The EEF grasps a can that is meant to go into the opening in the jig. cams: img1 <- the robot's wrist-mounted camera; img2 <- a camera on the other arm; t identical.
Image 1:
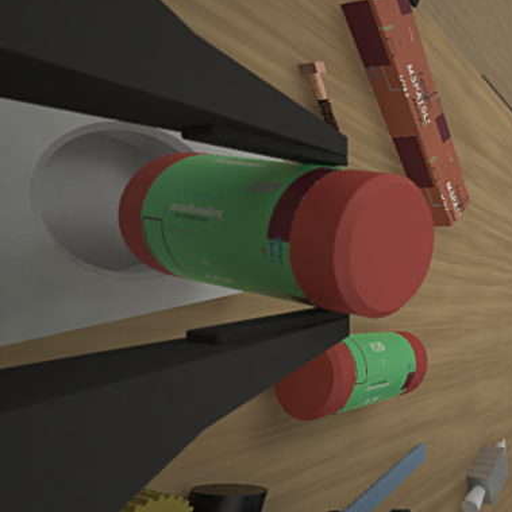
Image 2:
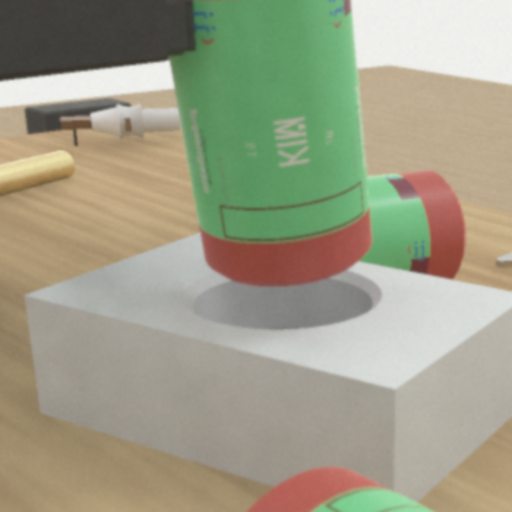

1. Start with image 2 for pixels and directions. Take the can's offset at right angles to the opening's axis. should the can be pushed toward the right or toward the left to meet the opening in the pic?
toward the left

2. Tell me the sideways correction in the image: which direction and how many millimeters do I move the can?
Left, 1.6 mm

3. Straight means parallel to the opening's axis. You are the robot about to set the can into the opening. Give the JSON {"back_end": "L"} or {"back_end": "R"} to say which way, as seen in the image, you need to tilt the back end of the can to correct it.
{"back_end": "R"}

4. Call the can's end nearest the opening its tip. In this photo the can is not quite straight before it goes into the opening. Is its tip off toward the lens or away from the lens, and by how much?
Away from the lens, 5°

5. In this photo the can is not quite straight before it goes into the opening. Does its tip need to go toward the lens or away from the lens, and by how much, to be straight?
Toward the lens, 5°

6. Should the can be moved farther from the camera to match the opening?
Yes
